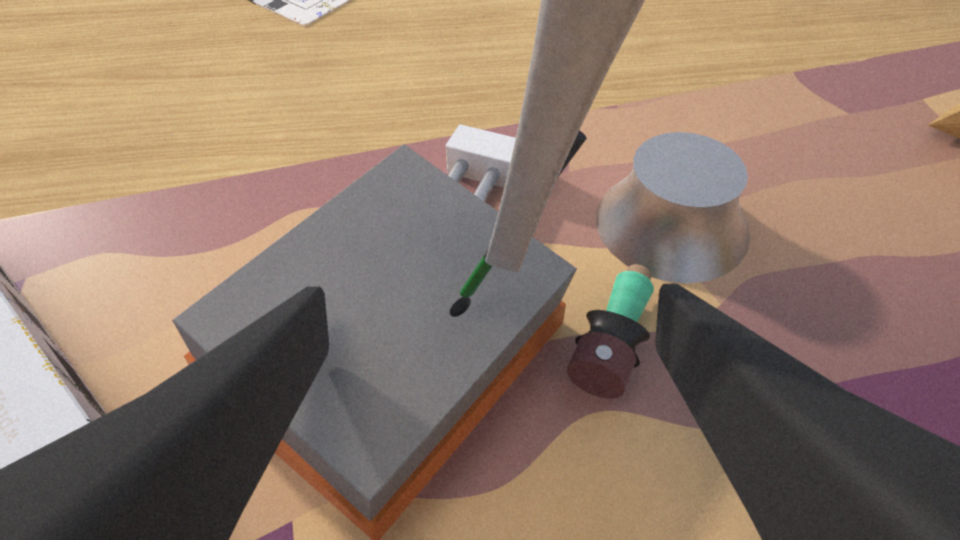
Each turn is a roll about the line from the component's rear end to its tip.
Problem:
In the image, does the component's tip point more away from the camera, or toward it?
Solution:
Away

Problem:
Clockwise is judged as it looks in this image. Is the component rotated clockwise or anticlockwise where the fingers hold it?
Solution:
Clockwise
